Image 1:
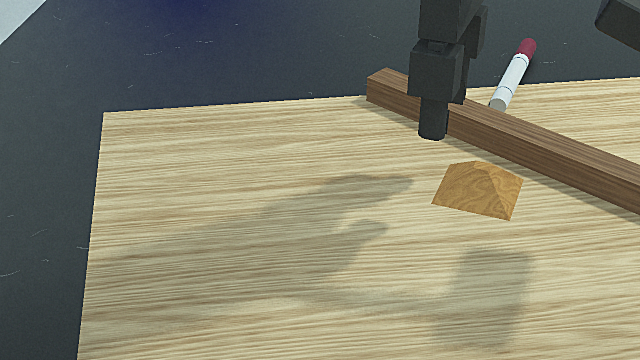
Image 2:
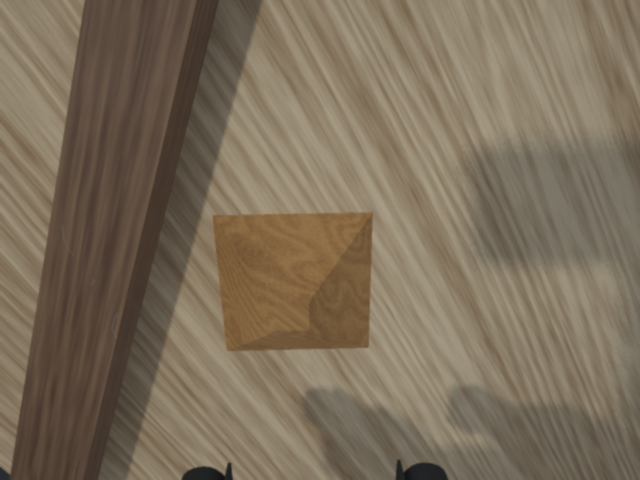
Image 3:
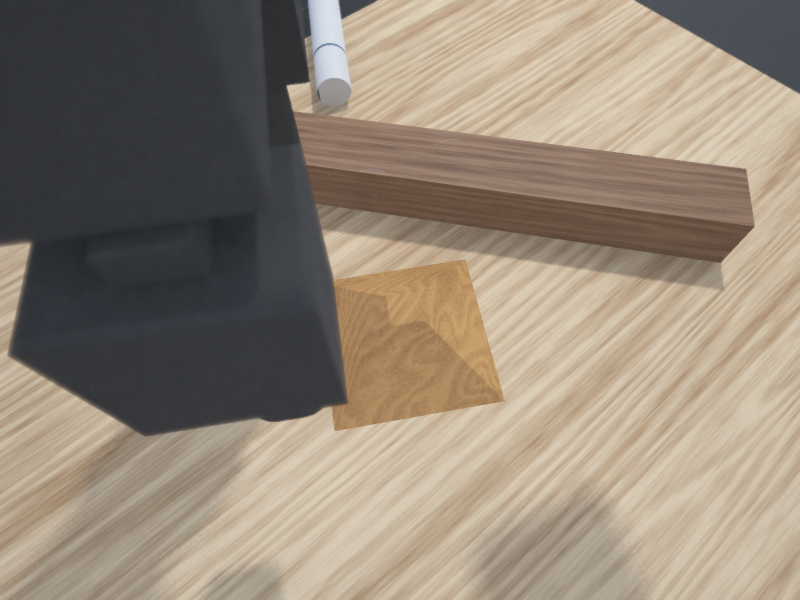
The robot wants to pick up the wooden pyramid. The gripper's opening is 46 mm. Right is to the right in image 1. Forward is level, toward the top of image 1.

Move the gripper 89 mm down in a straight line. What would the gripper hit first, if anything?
The wooden pyramid
